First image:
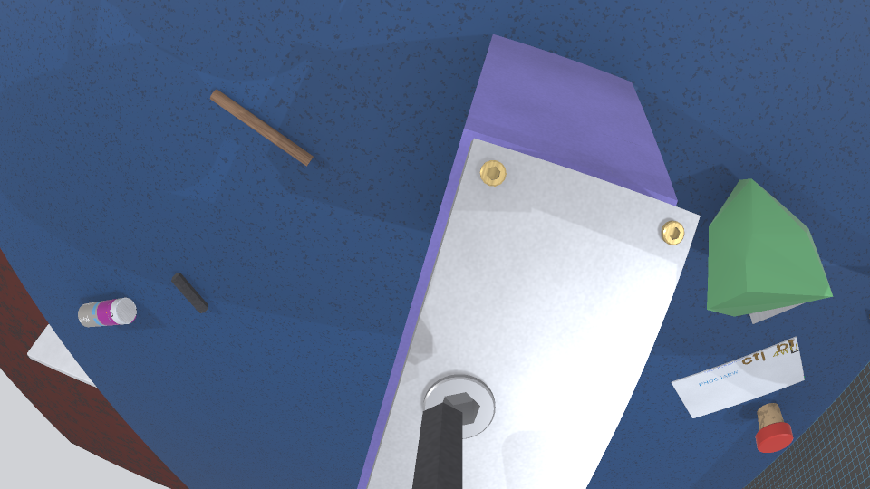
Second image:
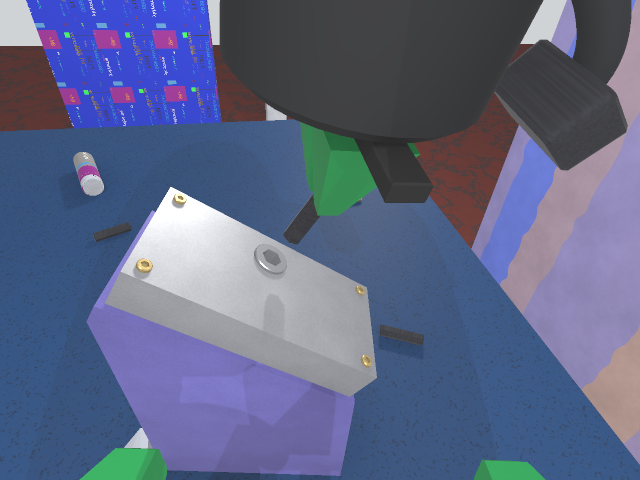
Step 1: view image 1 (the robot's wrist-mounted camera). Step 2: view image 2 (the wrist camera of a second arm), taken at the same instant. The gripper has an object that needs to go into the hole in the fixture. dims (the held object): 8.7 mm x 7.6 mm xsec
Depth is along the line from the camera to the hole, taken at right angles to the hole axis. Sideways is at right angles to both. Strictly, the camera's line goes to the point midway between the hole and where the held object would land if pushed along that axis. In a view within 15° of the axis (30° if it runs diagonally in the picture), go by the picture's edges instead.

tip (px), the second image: (291, 237)
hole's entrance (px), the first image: (459, 410)
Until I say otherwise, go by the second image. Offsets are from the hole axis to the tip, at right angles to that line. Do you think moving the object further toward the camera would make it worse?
No
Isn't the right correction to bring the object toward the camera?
Yes
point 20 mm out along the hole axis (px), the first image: (459, 461)
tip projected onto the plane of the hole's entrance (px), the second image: (278, 253)
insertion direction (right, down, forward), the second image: [-0.57, 0.63, 0.53]
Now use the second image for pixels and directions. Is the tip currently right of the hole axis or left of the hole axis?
right
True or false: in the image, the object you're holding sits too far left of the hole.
False
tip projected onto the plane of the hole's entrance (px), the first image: (444, 395)
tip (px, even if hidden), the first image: (442, 420)
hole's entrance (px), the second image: (272, 257)
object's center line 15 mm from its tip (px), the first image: (439, 465)
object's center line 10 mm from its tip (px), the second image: (303, 222)
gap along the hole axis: 11 mm
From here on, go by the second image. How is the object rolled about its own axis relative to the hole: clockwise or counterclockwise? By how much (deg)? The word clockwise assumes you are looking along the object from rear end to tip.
16° counterclockwise
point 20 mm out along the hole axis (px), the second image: (296, 227)
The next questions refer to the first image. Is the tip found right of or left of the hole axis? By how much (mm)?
3 mm left
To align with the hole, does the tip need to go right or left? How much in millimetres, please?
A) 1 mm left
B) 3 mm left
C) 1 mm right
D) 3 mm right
D
